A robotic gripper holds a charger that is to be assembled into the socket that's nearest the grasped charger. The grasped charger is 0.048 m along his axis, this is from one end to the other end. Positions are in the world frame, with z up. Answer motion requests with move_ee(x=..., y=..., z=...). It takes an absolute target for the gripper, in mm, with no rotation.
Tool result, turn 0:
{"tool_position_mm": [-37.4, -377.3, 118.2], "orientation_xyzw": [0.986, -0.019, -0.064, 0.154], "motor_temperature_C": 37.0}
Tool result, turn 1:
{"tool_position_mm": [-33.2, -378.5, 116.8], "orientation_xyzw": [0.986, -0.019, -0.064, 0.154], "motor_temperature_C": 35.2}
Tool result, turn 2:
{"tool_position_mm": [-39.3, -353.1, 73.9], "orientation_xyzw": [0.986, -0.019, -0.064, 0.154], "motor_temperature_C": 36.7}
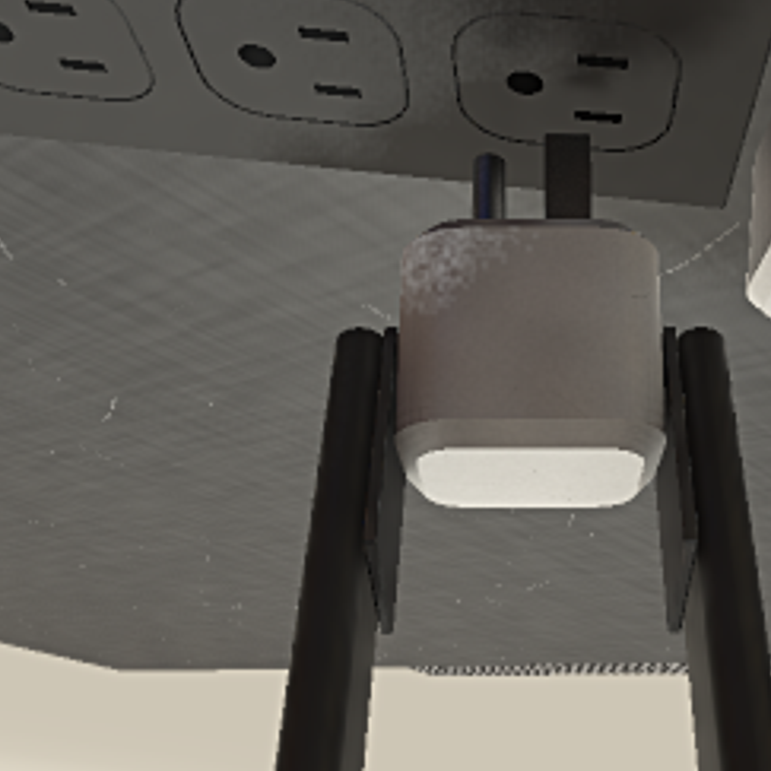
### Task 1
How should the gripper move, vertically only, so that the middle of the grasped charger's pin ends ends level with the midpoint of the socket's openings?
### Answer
move_ee(x=-39.3, y=-353.1, z=62.4)
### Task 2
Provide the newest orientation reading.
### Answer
[0.986, -0.019, -0.064, 0.154]
